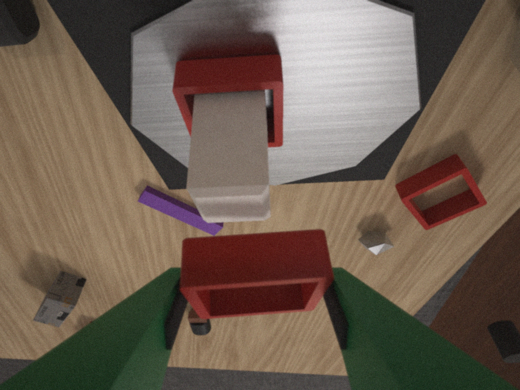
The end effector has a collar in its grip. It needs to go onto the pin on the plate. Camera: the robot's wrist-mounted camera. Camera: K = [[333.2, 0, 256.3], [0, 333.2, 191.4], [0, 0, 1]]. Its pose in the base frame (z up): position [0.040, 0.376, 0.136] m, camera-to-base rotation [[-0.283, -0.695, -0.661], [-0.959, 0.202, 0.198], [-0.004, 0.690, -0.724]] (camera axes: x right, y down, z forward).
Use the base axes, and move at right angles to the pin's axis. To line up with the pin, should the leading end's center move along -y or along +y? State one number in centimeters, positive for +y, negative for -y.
+0.6
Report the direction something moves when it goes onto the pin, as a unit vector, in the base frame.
[0.32, -0.07, -0.94]
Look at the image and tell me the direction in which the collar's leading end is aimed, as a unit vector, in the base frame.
[0.26, 0.00, -0.96]
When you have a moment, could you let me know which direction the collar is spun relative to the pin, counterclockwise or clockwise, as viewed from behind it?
Clockwise
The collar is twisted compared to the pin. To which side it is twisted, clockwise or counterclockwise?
Clockwise
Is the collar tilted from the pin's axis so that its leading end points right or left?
Left
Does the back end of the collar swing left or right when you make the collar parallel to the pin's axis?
Left
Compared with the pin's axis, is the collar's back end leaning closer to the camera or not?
Yes
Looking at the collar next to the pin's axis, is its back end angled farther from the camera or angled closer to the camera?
Closer
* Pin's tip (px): (232, 210)
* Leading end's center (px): (254, 258)
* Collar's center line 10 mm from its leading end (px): (257, 295)
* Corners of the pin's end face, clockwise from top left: (194, 198), (261, 194), (264, 220), (207, 222)
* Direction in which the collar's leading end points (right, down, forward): [-0.07, -0.85, 0.52]
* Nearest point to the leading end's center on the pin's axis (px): (231, 259)
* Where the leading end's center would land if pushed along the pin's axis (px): (253, 209)
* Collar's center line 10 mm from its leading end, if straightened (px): (255, 296)
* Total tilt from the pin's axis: 5°
